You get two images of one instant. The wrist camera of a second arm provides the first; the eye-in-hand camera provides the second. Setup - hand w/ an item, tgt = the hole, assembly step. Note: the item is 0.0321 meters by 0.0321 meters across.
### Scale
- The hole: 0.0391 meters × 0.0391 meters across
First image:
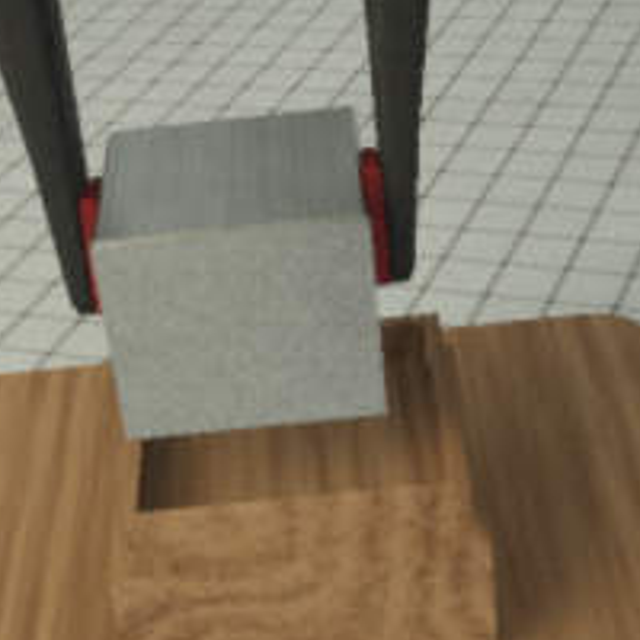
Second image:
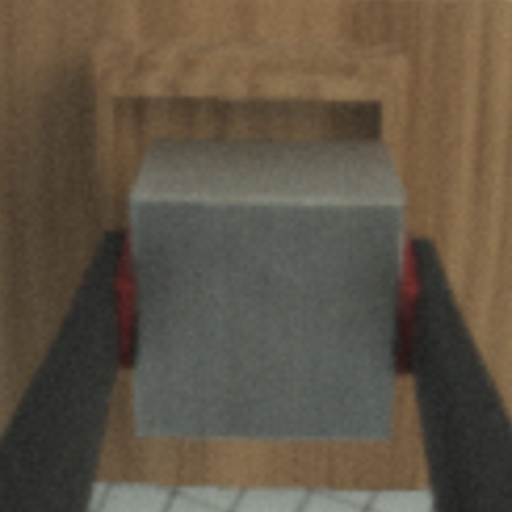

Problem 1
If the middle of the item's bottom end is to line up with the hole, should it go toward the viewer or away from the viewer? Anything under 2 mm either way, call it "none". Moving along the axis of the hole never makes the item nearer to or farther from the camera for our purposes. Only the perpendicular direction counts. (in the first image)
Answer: none
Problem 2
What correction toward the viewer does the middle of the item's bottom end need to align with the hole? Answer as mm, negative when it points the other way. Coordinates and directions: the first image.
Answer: 0.6
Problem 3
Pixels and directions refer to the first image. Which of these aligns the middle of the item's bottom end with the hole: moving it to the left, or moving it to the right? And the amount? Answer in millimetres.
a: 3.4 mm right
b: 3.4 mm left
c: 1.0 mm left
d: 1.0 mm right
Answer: a
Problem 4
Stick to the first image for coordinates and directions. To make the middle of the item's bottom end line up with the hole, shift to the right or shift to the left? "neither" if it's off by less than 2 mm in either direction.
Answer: right
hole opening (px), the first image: [288, 411]
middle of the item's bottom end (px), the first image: [256, 363]
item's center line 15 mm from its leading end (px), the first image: [242, 261]
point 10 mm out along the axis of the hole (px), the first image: [280, 346]
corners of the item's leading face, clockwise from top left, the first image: [145, 316], [367, 293], [381, 415], [133, 440]
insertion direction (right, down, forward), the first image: [0.11, 0.81, 0.57]
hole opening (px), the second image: [245, 227]
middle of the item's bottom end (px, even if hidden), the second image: [267, 247]
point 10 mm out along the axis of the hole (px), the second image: [243, 250]
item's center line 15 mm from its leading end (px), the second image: [266, 287]
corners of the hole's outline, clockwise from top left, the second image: [112, 95], [382, 100], [370, 349], [116, 343]
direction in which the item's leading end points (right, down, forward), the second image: [0.01, -0.22, 0.98]
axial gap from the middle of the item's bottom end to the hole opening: 7.7 mm
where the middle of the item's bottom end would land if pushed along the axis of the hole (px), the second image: [268, 230]
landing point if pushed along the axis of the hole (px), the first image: [263, 412]
